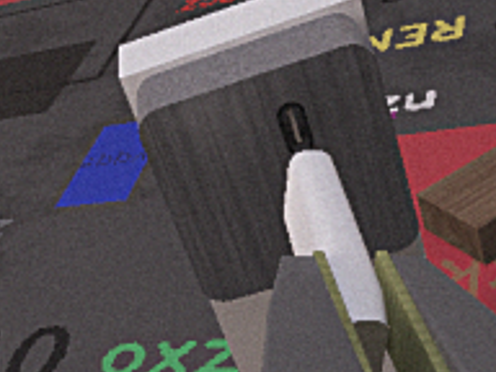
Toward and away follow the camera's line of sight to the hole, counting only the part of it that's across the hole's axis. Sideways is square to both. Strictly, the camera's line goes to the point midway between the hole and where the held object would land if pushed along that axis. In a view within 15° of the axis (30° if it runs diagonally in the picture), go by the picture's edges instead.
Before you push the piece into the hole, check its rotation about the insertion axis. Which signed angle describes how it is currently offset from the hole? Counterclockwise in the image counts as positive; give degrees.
-21°
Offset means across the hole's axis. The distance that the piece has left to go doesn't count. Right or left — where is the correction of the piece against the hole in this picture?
Right
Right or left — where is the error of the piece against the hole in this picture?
Left
